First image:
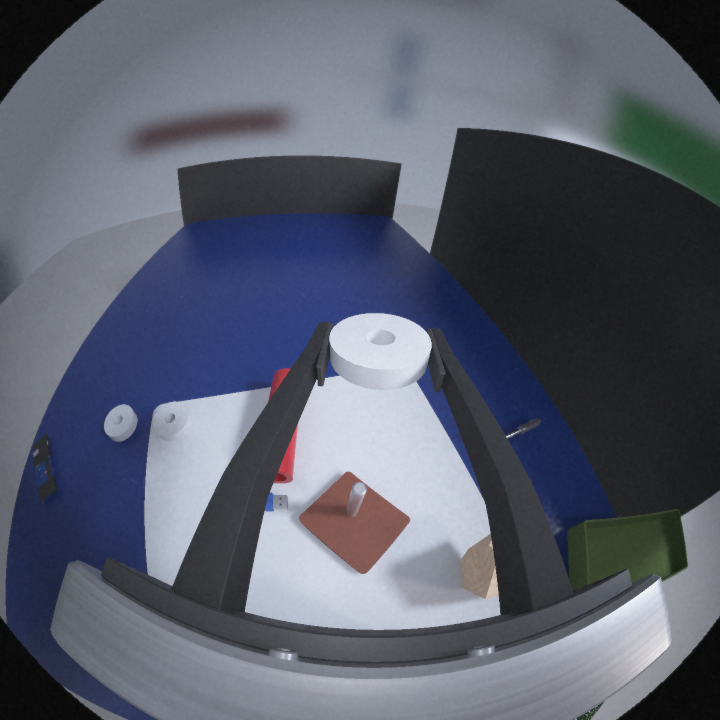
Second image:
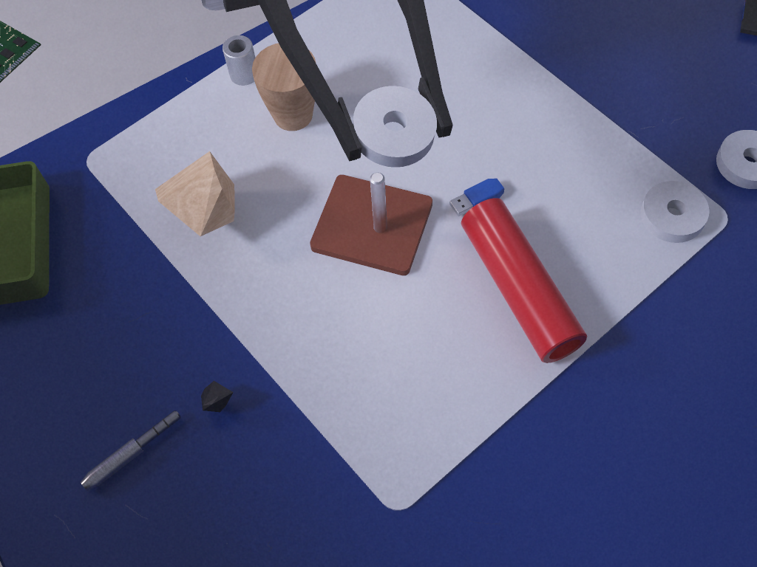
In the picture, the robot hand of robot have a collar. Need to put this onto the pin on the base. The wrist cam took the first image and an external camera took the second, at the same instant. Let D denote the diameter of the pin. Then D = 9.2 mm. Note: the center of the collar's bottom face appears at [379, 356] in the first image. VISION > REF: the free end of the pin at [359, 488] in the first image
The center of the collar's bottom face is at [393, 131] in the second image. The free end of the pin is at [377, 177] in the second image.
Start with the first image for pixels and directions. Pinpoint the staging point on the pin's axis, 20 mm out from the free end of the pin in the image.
[363, 476]
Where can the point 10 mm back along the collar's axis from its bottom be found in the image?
[380, 337]
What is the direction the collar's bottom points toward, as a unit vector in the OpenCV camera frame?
[-0.03, 0.79, 0.61]
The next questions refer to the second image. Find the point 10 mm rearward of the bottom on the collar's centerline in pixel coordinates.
[395, 121]
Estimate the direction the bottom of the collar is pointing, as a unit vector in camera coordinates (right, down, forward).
[-0.08, 0.40, 0.92]
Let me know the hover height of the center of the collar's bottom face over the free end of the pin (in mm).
82.8
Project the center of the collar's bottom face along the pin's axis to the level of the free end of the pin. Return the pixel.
[396, 215]
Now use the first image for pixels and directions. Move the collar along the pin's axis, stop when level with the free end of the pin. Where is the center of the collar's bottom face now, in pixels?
[359, 446]
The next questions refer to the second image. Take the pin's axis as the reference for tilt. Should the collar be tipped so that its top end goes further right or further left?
left
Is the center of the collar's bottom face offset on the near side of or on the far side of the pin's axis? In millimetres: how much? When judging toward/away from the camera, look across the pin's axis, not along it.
28.5 mm to the near side
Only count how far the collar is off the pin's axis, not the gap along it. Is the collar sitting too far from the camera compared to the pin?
No
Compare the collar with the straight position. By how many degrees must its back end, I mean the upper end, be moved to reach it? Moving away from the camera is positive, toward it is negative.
+5°
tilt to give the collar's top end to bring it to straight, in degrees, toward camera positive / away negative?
-5°
